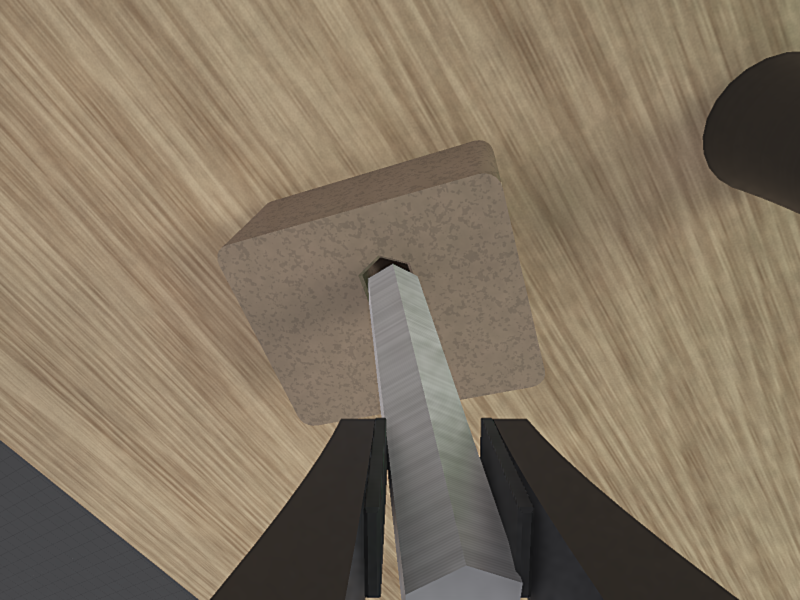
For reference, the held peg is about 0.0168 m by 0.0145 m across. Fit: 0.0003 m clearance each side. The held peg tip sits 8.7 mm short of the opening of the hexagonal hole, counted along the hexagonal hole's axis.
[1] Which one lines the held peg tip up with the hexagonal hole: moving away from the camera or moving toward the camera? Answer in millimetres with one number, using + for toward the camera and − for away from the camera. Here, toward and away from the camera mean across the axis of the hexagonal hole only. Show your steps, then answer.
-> Leading end at (393, 290), hexagonal hole at (388, 282)
Gap along the axis ≈ 8.7 mm
Pushed straight in, it lands at (396, 277)
Its miss has a component of 7.2 px toward the camera
Scale that way ≈ 2.84 px/mm
Offset = 7.2 / 2.84 = 2.5 mm
Final answer: -2.5
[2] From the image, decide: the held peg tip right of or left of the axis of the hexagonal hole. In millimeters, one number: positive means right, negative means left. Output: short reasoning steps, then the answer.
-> Leading end at (393, 290), hexagonal hole at (388, 282)
Gap along the axis ≈ 8.7 mm
Pushed straight in, it lands at (396, 277)
Its miss has a component of 6.2 px right
Scale that way ≈ 3.2 px/mm
Offset = 6.2 / 3.2 = 1.9 mm
Final answer: 1.9
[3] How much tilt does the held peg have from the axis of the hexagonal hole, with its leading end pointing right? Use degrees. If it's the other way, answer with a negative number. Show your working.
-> Leading end at (393, 290)
50 mm back along its center line: (414, 388)
If it were straight, that would be at (366, 400)
The difference has a component of 43.7 px right
At about 4.75 px/mm, that's 43.7 / 4.75 = 9.2 mm
Its rear end leans asin(9.2 / 50) = 11° that way, so its leading end points left
Final answer: -11
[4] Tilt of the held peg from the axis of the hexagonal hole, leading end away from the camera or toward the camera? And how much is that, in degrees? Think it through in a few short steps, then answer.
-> Leading end at (393, 290)
50 mm back along its center line: (414, 388)
If it were straight, that would be at (366, 400)
The difference has a component of 19.5 px toward the camera
At about 3.72 px/mm, that's 19.5 / 3.72 = 5.2 mm
Its rear end leans asin(5.2 / 50) = 6° that way, so its leading end points away from the camera
Final answer: 6° away
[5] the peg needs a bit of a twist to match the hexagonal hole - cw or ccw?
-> ccw
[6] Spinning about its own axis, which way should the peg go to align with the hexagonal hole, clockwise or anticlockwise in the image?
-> It should go anticlockwise.
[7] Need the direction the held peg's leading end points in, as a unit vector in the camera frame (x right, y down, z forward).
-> [-0.10, -0.43, 0.90]
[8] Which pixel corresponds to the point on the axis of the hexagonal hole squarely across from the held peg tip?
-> (385, 296)
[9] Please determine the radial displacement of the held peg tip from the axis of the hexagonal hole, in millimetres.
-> 3.2
